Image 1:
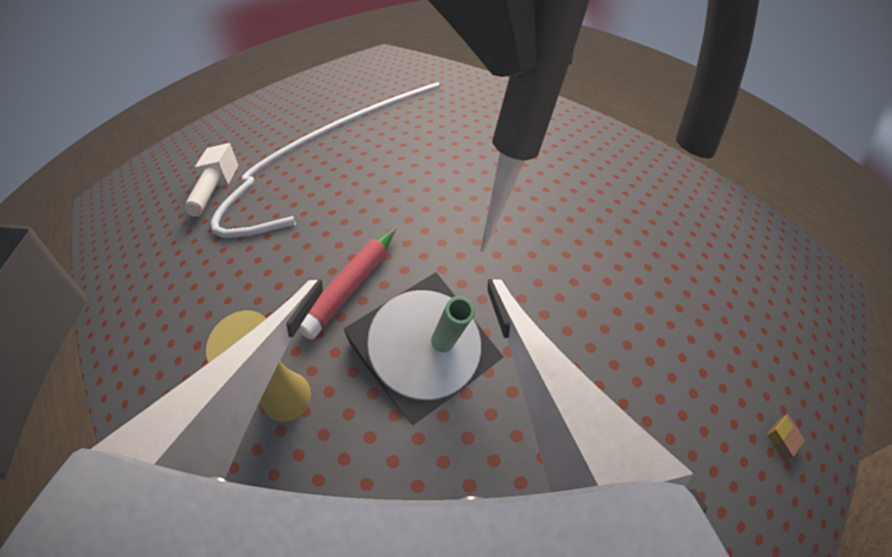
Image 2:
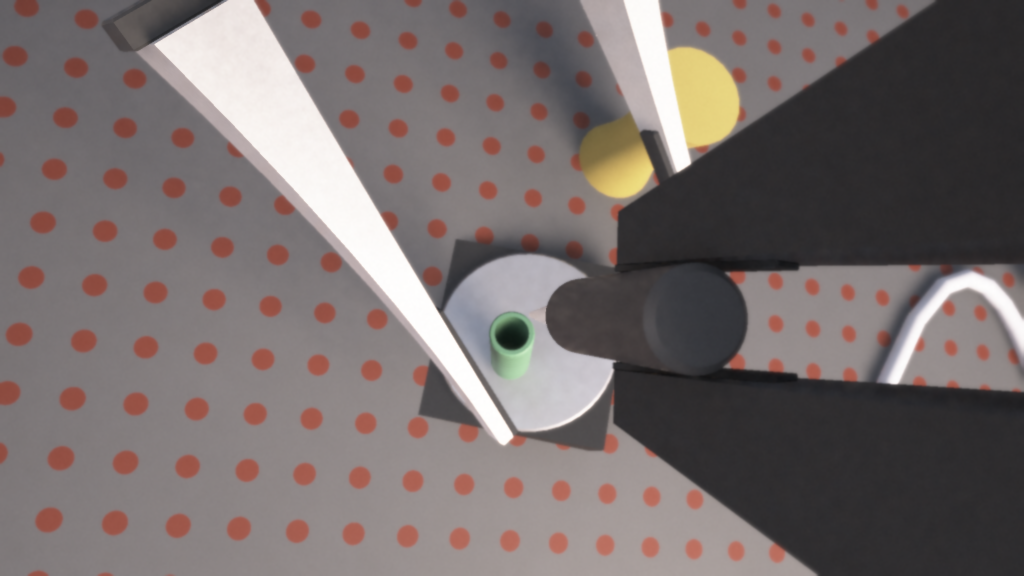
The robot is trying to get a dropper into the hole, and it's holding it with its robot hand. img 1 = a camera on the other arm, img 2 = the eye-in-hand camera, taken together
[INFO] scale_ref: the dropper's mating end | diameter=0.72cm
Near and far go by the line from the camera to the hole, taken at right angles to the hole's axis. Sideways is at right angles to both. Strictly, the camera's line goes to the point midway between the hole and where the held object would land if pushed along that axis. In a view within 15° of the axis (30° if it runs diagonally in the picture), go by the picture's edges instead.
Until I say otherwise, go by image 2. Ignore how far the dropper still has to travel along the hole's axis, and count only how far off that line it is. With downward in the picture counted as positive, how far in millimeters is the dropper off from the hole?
+3 mm
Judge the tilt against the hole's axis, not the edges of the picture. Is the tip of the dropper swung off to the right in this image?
No.
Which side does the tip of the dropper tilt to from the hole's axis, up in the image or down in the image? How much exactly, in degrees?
up, 13.0°
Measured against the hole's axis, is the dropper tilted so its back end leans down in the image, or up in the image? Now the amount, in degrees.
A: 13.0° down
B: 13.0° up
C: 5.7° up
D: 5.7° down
A
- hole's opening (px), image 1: (460, 309)
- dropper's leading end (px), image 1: (482, 250)
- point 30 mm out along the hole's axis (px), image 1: (479, 275)
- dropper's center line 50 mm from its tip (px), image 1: (530, 98)
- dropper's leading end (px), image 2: (532, 314)
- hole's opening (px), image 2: (511, 333)
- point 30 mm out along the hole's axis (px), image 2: (513, 306)
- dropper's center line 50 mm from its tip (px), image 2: (608, 316)
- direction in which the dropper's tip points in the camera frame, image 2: [-0.20, 0.03, 0.98]
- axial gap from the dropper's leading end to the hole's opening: 37 mm
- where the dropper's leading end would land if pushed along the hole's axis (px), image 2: (526, 346)
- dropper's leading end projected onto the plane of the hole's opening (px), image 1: (458, 297)
